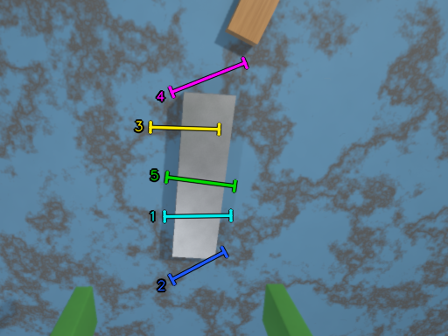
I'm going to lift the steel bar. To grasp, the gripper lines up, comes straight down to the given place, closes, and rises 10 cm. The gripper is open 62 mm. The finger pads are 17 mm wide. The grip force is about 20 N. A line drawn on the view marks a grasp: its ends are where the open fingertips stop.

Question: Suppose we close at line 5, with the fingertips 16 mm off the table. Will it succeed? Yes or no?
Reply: Yes
